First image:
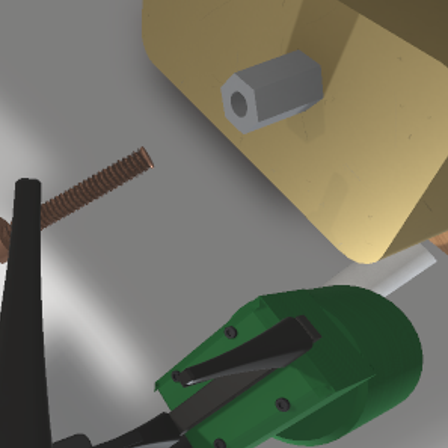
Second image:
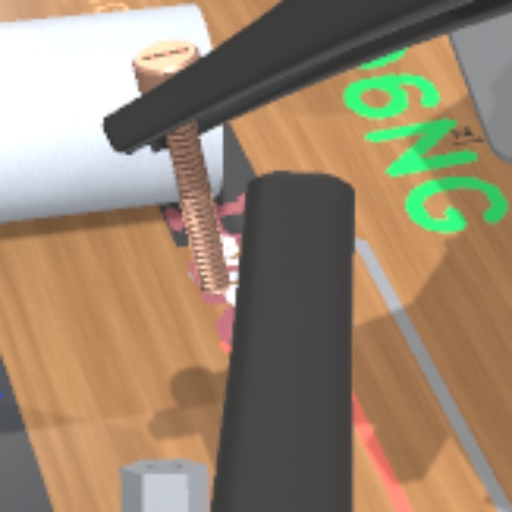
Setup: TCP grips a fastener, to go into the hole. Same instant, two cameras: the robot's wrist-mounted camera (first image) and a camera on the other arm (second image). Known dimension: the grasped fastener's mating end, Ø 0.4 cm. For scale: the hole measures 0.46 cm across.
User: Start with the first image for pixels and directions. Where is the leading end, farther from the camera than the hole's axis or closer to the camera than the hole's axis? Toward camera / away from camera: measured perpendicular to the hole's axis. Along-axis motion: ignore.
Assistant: Closer
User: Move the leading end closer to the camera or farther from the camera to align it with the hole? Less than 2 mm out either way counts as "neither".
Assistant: Farther
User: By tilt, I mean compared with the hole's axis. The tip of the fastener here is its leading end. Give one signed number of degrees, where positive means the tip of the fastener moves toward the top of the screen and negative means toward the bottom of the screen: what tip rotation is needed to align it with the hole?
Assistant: -10
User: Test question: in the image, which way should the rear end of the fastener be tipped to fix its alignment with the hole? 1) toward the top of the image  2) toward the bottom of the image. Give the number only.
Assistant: 1
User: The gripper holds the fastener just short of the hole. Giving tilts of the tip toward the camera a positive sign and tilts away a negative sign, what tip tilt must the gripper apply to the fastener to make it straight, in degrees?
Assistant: -27°
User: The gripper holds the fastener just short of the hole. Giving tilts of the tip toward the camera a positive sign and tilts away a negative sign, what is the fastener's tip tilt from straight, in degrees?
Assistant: +27°
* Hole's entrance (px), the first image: [238, 104]
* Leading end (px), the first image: [148, 156]
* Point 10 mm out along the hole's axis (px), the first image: [187, 123]
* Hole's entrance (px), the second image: [164, 466]
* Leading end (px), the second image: [215, 286]
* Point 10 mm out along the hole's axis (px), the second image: [161, 385]
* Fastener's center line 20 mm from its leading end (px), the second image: [183, 139]
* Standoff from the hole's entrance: 21 mm
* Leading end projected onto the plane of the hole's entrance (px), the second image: [219, 459]
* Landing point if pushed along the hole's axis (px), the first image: [269, 111]
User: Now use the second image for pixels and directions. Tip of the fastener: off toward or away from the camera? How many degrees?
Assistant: Away, 27°
